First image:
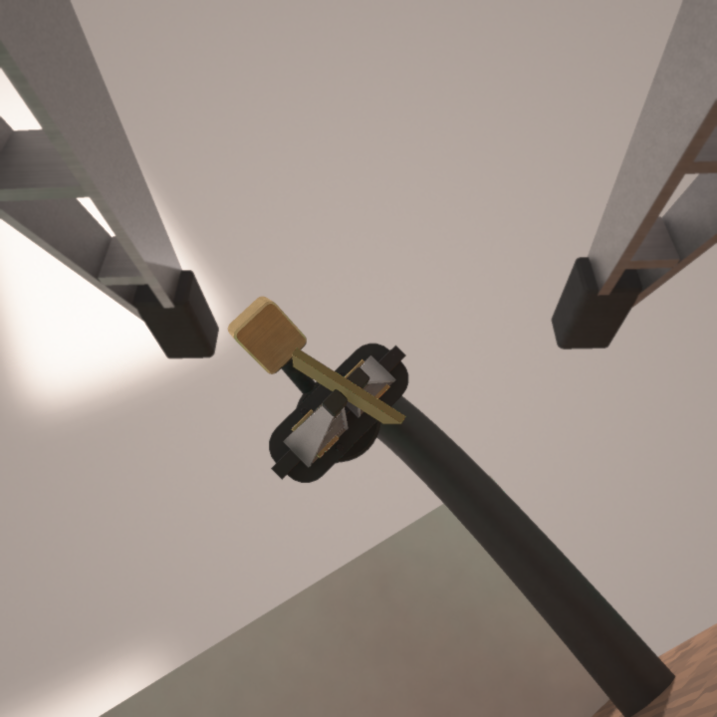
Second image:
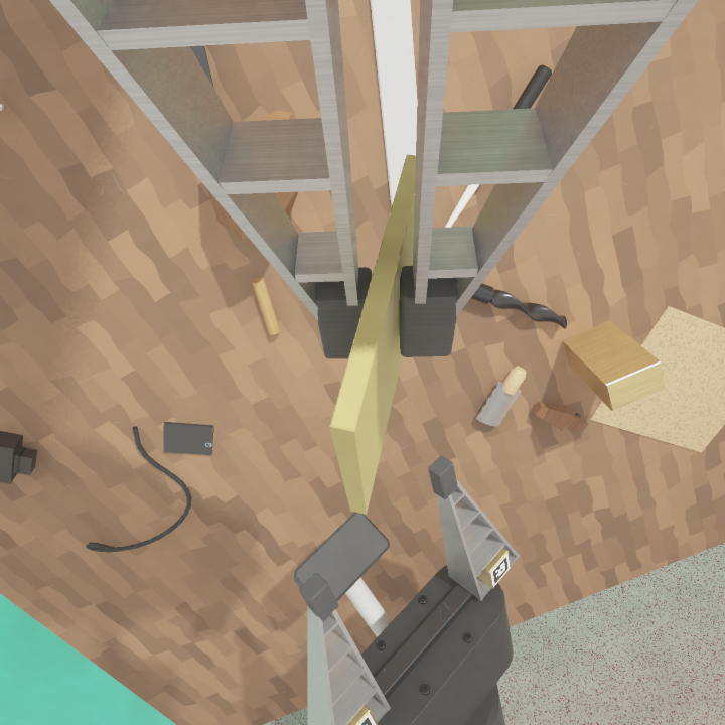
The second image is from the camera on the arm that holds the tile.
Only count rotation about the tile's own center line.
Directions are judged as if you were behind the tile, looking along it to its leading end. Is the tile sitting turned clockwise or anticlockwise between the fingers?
clockwise
